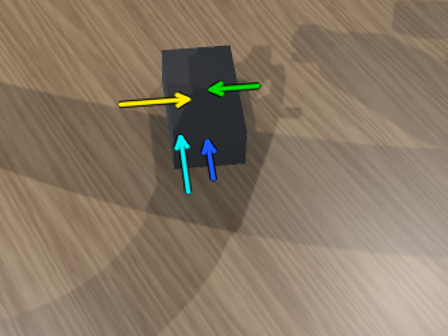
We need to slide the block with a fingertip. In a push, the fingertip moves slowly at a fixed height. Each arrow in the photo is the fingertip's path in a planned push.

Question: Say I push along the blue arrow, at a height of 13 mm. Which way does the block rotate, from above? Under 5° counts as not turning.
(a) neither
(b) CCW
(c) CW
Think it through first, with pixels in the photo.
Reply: The push goes from (213, 178) to (207, 141).
In the photo, it goes mostly up.
The center of mass is at (202, 105). Projected to the push's height, it's at (202, 110).
The push's line passes through the center of mass.
Pushing up, through the center of mass, slides it with almost no turn.
Answer: a
